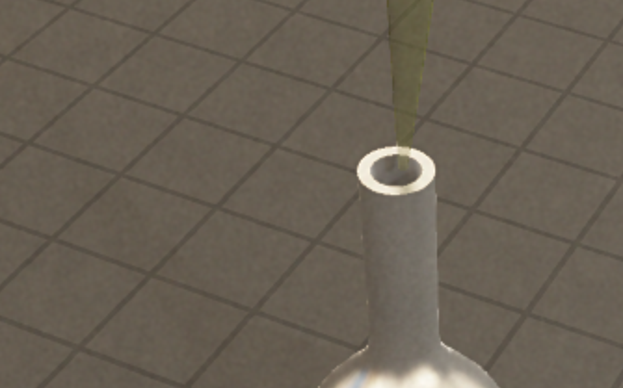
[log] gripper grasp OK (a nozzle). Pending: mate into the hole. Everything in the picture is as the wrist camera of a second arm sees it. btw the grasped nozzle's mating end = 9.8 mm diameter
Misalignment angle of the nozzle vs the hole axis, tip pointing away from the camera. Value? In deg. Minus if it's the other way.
0
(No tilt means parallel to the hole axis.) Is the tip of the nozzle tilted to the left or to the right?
The tip is tilted to the left.
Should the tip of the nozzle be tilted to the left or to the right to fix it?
The tip should be tilted to the right.
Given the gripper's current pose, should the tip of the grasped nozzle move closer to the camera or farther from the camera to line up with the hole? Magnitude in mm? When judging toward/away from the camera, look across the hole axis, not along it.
0.4 mm closer
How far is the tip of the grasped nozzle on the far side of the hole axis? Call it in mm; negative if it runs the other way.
0.4
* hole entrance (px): (396,170)
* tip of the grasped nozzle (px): (402,168)
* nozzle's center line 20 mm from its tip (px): (406,81)
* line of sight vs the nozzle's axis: 54°
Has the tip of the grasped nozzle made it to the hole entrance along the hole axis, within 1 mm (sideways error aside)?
yes
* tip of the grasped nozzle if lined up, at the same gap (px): (396,169)
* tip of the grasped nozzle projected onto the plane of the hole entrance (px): (402,168)
